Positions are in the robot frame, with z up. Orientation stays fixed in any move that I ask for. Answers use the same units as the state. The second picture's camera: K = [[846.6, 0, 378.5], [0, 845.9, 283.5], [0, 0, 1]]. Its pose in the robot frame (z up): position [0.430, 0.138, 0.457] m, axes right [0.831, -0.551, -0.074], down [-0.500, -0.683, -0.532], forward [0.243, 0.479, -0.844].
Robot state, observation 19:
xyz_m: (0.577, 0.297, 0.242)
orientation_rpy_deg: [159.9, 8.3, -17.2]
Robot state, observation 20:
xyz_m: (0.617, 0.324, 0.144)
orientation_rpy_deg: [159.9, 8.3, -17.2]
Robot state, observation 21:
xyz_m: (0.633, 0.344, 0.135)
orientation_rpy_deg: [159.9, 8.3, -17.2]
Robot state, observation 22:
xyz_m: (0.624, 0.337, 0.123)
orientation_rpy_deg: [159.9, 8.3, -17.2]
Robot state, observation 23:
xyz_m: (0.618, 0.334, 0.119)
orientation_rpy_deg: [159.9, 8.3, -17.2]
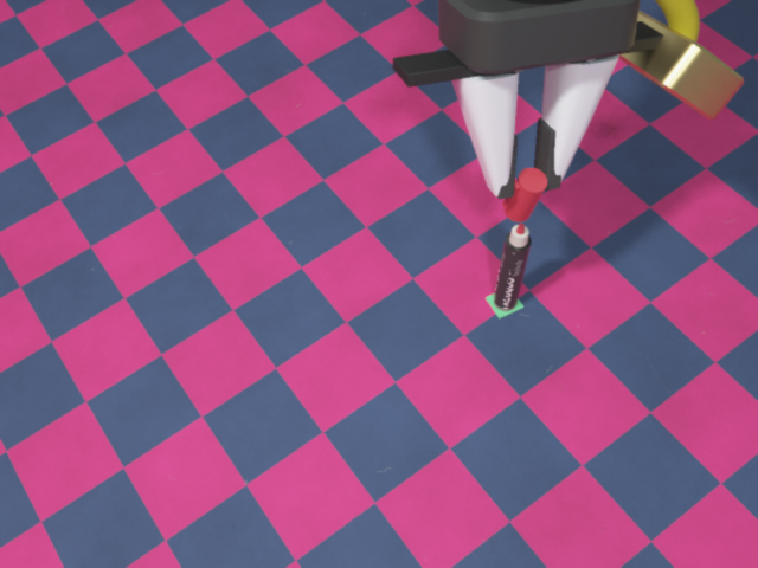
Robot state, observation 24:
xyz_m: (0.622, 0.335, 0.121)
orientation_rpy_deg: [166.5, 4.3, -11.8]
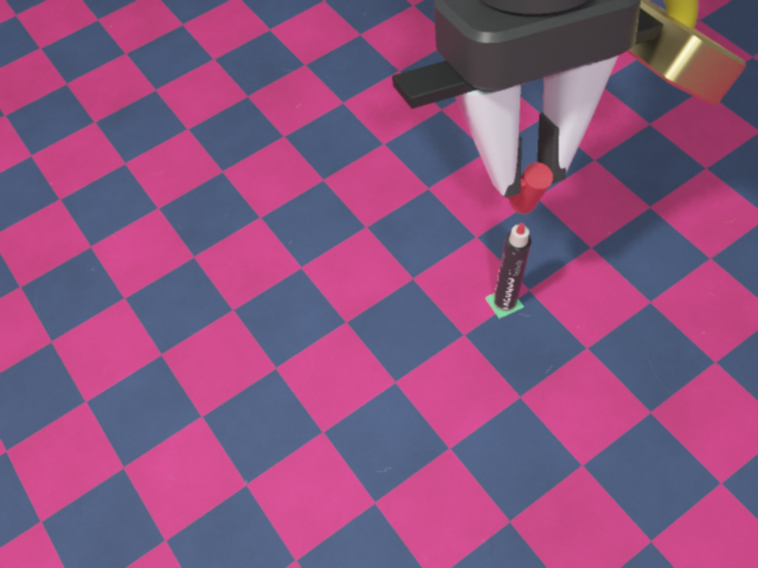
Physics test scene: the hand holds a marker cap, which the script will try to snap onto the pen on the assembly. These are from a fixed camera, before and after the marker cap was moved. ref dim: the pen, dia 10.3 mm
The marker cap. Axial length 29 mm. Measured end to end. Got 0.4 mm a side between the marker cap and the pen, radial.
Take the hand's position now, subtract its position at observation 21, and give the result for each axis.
(-0.011, -0.009, -0.014)
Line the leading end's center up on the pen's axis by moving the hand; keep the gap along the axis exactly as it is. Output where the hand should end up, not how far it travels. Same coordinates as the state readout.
(0.626, 0.336, 0.121)
